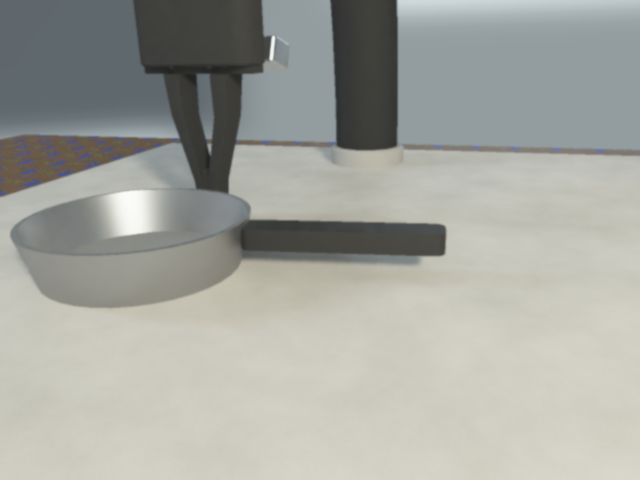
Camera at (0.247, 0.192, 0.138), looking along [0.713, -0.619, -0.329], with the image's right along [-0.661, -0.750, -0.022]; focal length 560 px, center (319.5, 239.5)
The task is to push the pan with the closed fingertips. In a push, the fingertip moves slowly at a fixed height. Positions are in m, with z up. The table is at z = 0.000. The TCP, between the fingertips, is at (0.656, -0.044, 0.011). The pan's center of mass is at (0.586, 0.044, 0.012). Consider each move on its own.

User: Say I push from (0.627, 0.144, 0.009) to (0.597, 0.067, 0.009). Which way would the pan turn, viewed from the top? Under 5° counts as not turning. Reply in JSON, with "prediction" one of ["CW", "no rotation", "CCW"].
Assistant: {"prediction": "no rotation"}

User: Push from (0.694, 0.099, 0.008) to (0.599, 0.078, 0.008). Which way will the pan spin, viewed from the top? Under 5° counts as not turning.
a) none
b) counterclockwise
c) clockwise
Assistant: b

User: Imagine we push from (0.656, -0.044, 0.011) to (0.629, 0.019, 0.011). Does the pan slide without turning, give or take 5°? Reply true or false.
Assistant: false
